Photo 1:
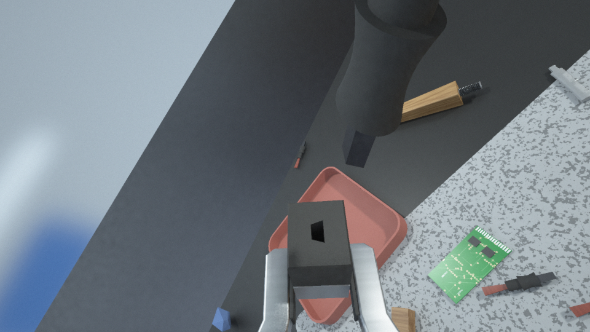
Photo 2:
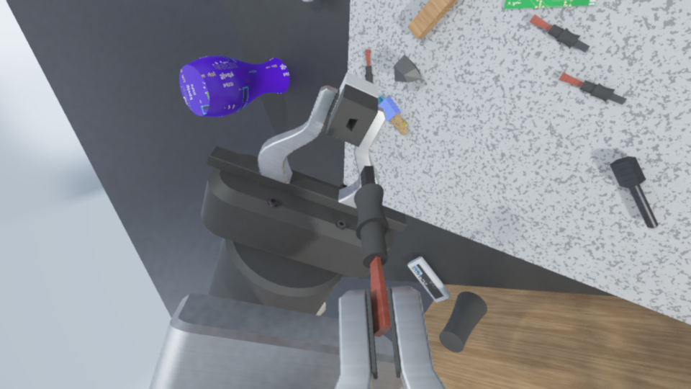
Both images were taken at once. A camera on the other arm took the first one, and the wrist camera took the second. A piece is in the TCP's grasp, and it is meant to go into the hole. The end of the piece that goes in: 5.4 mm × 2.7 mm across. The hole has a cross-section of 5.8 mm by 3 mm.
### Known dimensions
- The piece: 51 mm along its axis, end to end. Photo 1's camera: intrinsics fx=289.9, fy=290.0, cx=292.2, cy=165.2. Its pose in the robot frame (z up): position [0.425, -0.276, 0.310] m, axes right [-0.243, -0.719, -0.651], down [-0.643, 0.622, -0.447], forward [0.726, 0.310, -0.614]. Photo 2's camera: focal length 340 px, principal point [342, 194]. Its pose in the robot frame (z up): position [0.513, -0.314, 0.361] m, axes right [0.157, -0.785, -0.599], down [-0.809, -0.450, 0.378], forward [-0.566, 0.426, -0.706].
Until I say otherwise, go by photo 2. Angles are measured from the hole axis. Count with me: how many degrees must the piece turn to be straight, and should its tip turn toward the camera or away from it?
6 degrees, away from the camera.
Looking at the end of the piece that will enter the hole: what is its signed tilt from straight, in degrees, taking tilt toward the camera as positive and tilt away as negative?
6°
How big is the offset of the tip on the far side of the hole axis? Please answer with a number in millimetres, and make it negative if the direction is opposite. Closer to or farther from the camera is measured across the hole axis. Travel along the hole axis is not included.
2.0
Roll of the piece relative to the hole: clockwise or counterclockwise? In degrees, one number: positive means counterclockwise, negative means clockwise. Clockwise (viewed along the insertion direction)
3
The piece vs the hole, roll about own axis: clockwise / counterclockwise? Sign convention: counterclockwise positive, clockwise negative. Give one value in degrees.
3
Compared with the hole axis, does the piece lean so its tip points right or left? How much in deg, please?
6° left
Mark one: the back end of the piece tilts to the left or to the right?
right
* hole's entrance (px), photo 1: [317, 231]
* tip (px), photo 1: [351, 155]
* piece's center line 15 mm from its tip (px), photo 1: [375, 80]
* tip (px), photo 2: [366, 170]
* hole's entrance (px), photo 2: [351, 124]
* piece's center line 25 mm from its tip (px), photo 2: [372, 233]
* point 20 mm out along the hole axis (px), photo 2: [347, 154]
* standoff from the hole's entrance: 25.4 mm
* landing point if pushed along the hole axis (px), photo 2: [367, 129]
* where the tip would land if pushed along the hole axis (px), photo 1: [346, 227]
